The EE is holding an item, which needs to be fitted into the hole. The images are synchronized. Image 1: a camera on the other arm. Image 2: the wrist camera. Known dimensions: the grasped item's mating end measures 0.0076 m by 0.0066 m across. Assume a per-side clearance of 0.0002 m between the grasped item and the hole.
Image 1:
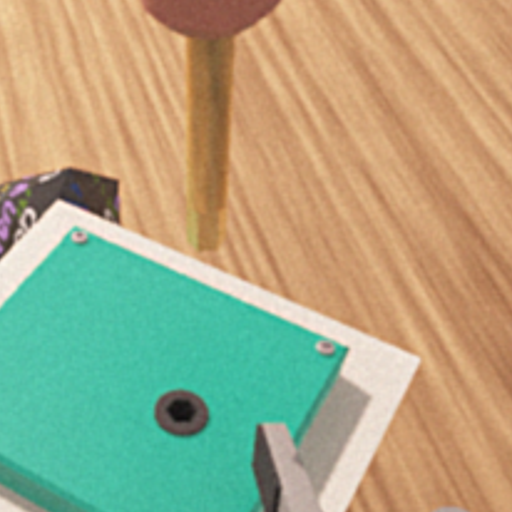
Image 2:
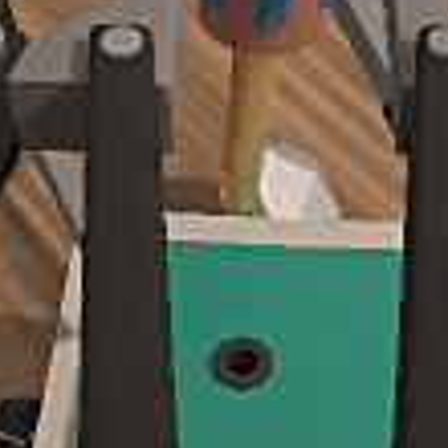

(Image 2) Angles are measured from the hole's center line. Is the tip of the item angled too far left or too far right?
Too far left
